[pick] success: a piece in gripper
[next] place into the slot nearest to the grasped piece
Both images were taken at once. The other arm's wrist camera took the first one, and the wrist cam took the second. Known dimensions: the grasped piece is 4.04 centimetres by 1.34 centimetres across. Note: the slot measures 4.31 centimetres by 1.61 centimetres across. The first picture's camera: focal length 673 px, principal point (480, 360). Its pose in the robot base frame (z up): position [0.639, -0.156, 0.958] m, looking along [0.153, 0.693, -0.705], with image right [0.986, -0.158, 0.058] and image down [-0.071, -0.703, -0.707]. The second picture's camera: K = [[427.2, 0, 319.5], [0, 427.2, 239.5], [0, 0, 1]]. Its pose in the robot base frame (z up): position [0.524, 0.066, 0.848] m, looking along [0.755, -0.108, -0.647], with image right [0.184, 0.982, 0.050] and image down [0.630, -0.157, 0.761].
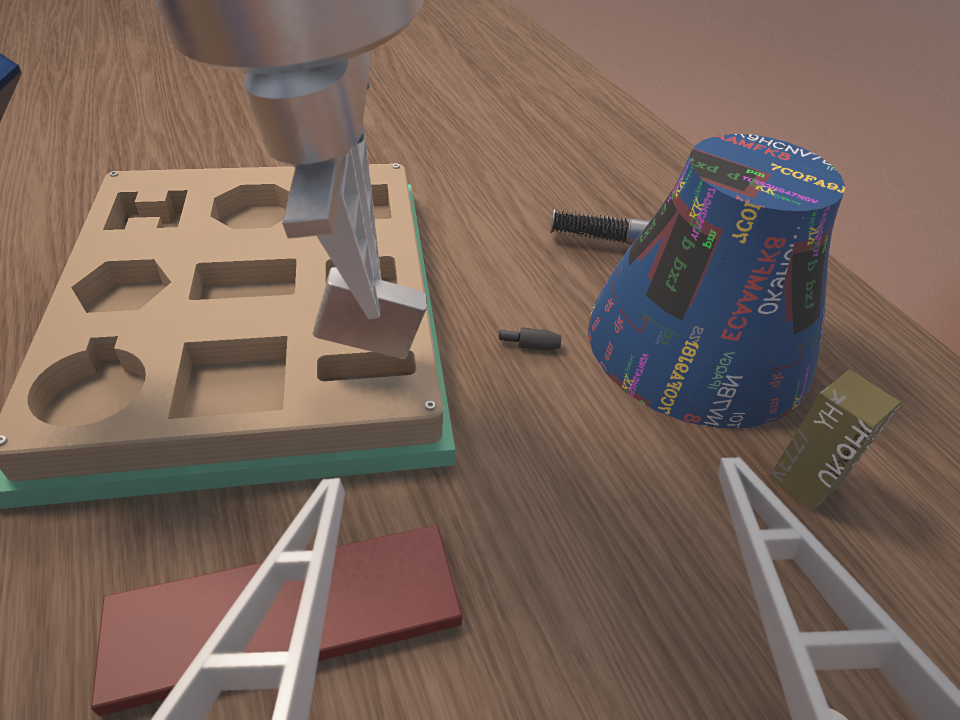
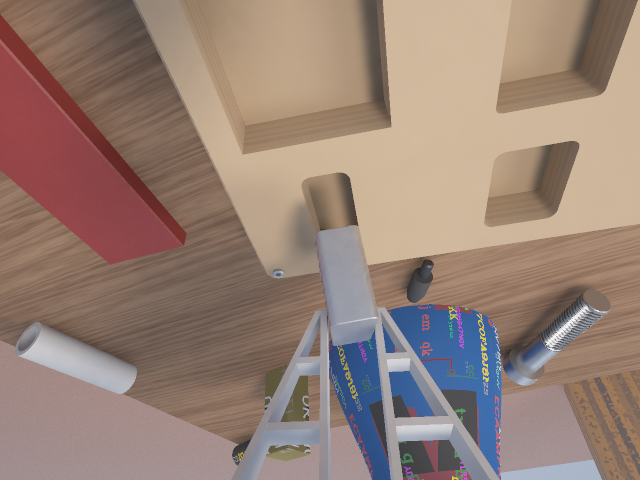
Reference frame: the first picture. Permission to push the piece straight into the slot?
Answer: Not yet. Tilt the piece's tail end 19° left and 3° toward the camera, pivoting on its leading end. Turn it 6° counterclockwise, as seen from its tail end. Shift the piece 1.4 mm right. Then slide it straight in.
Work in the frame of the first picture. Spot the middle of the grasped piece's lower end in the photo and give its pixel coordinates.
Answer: (361, 339)
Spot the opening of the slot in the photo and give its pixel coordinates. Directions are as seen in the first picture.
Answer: (366, 365)
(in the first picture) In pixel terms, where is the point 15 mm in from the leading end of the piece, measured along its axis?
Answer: (370, 312)
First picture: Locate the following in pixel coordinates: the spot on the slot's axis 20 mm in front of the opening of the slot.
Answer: (363, 331)
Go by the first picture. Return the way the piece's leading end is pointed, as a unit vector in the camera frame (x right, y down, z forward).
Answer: [-0.37, 0.73, 0.57]
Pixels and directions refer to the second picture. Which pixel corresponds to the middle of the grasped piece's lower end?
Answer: (337, 251)
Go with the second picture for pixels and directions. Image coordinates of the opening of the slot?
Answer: (334, 219)
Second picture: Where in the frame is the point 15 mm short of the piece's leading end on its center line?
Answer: (345, 295)
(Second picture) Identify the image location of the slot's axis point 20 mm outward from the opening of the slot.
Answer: (338, 264)
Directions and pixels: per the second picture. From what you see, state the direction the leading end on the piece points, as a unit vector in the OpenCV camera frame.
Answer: [-0.17, -0.91, 0.37]
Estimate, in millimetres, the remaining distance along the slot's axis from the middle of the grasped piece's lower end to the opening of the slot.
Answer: 15.7 mm
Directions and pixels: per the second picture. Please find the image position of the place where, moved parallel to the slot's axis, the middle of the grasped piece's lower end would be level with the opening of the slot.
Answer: (333, 217)
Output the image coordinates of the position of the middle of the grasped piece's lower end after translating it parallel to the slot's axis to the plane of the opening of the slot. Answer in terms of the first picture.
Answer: (363, 365)
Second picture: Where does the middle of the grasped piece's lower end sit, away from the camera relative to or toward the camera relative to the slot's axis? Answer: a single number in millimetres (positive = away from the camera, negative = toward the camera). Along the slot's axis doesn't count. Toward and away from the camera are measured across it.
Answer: -1.4
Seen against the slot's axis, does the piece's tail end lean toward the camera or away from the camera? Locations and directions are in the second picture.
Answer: Away
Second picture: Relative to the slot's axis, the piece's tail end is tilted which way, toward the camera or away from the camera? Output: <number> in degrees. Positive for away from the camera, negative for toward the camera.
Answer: 19
